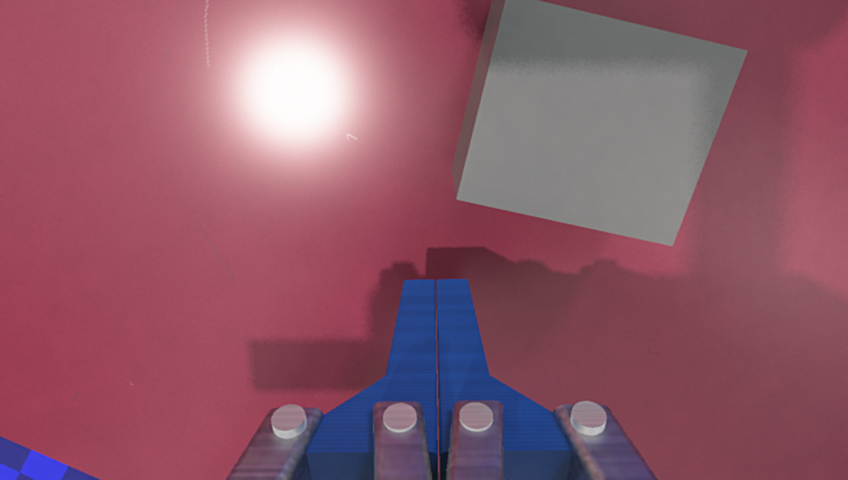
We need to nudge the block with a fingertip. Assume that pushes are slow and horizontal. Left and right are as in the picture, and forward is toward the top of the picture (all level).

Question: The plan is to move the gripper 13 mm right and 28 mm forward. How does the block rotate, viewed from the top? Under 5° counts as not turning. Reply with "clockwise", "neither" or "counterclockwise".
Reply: clockwise
